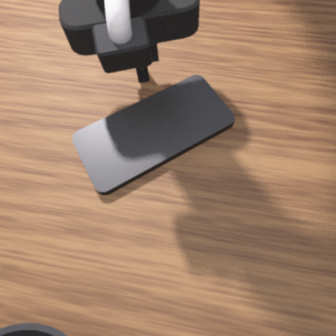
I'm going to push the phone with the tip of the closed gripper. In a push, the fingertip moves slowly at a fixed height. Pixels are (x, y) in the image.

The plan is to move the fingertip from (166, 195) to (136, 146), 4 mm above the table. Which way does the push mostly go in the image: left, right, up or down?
up

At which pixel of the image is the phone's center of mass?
(154, 129)

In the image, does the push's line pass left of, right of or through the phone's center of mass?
Left of it

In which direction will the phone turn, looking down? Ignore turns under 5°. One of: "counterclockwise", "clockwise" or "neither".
clockwise
